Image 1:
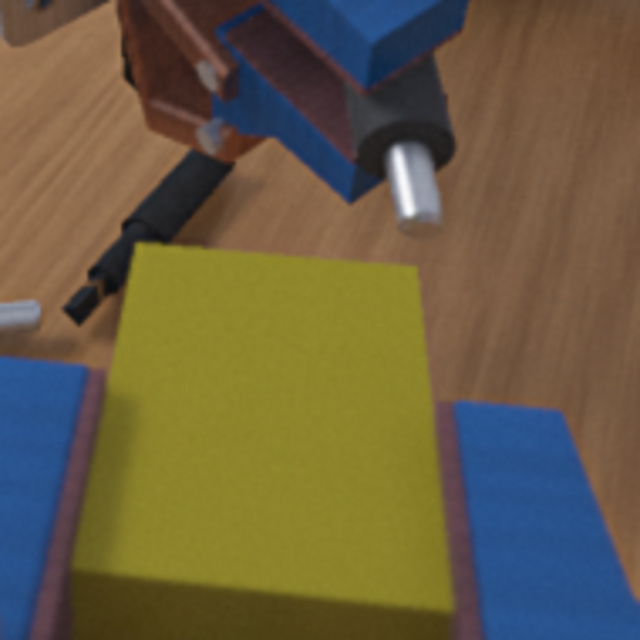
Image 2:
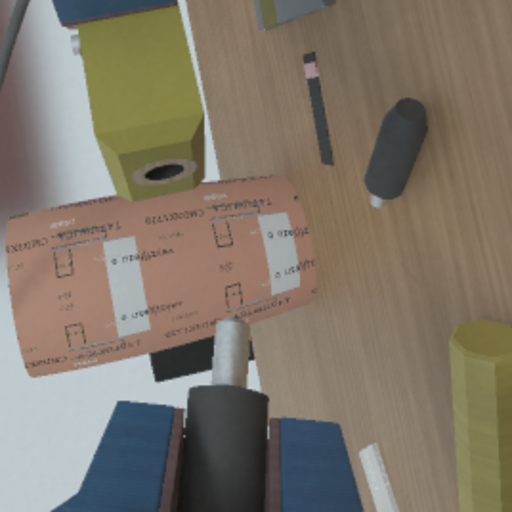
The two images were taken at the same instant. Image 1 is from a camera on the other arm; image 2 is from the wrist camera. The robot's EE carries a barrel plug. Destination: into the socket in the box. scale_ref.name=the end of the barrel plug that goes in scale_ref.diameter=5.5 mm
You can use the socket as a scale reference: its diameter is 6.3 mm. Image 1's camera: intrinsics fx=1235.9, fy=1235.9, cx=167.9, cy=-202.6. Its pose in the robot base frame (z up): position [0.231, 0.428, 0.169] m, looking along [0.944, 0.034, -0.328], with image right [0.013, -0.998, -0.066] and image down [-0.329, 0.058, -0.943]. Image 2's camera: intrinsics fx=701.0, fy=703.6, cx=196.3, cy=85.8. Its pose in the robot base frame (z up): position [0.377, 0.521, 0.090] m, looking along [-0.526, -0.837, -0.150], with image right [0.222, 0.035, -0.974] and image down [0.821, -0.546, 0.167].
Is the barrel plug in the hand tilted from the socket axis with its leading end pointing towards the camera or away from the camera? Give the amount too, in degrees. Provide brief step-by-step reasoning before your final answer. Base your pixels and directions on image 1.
Leading end at (422,231)
20 mm back along its center line: (394,92)
If it were straight, that would be at (410,128)
The difference has a component of 40.9 px towards the camera
At about 6.61 px/mm, that's 40.9 / 6.61 = 6.2 mm
Its tail end leans asin(6.2 / 20) = 18° that way, so its leading end points away from the camera
So: away, 18 deg
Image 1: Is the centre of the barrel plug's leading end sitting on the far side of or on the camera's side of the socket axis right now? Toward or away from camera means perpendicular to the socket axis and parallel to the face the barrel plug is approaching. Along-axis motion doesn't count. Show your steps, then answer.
Image 1: leading end at (422,231), socket at (270,306)
Image 2: leading end at (233,321), socket at (164,172)
Let g be the gap along the axis, d the offset away from image 1's camera, and s the offset to the right in image 1
s ≈ 16.3 mm
In image 1 it looks 9.5 mm out along the axis: 0.67 g - 0.74 d + 0.07 s = 9.5
In image 2 it looks 25.5 mm out along the axis: 0.94 g + 0.03 d + 0.34 s = 25.5
Solving: g = 21.0 mm, d = 7.7 mm
So: far side
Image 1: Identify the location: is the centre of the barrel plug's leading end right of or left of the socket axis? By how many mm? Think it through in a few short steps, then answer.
Leading end at (422,231), socket at (270,306)
Gap along the axis ≈ 21.0 mm
Pushed straight in, it lands at (439,372)
Its miss has a component of 166.5 px right
Scale that way ≈ 10.19 px/mm
Offset = 166.5 / 10.19 = 16.3 mm
So: right, 16.3 mm
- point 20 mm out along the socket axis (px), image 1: (277,179)
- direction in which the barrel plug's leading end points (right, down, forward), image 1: [0.02, 0.61, -0.79]
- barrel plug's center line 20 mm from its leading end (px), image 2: (224,461)
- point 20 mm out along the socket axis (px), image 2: (191,305)
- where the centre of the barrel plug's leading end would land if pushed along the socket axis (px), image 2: (205,197)
